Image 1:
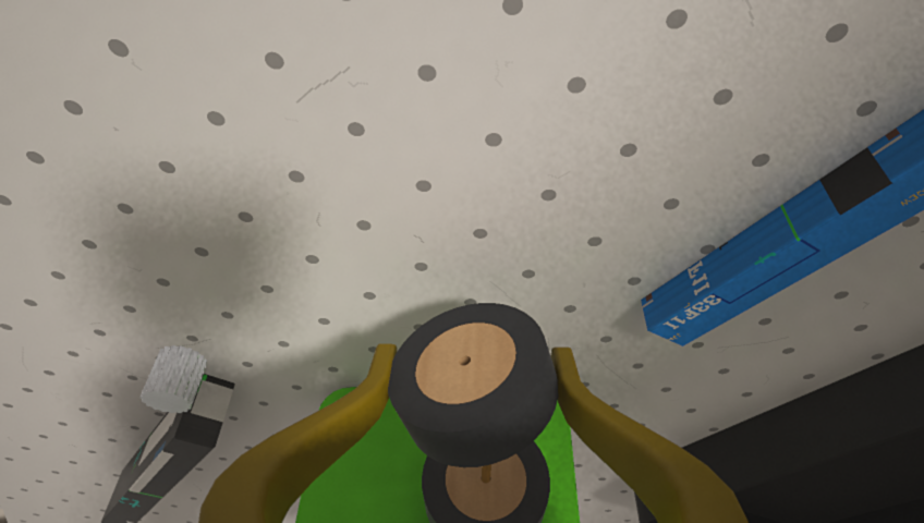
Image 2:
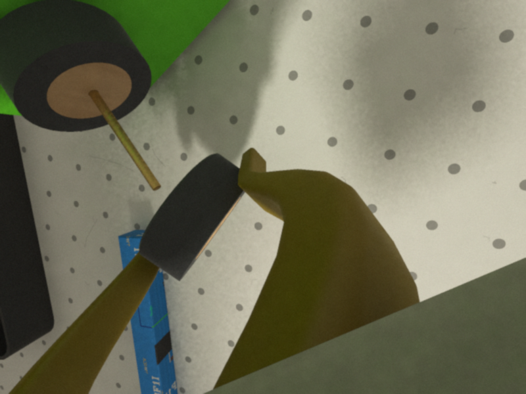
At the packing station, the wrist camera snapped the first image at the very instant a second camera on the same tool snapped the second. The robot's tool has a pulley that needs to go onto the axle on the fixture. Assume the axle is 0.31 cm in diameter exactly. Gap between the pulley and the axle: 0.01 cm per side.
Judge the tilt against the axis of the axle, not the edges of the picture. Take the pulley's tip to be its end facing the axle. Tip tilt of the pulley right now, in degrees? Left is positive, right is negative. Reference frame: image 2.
+20°
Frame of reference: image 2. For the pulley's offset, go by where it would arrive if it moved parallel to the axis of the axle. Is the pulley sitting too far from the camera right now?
Yes
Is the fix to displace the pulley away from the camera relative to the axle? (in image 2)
No
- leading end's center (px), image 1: (481, 398)
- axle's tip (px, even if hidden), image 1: (489, 425)
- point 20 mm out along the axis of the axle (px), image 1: (491, 391)
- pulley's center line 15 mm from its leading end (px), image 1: (466, 363)
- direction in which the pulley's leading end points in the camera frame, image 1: [0.29, 0.76, 0.58]
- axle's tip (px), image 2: (157, 188)
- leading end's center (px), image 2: (182, 201)
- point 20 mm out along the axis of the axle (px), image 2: (189, 236)
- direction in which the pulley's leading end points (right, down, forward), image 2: [-0.81, -0.58, -0.04]
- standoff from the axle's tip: 8.1 mm
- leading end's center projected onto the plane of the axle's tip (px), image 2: (169, 183)
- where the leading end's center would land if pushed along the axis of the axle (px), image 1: (481, 411)
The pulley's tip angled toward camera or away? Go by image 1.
toward
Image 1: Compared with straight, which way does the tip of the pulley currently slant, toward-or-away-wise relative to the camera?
Toward the camera
